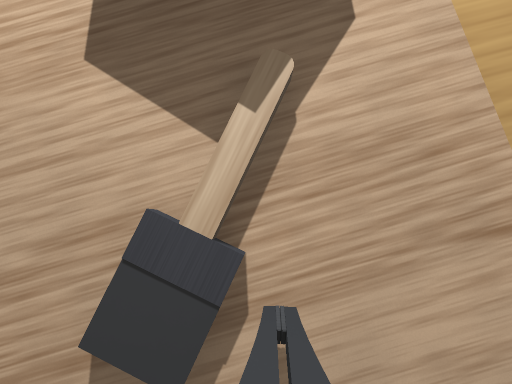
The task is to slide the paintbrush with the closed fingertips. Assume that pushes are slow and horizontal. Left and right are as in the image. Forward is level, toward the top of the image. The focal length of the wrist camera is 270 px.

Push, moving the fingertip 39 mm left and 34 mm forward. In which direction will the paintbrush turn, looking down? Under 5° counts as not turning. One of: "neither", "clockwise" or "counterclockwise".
neither
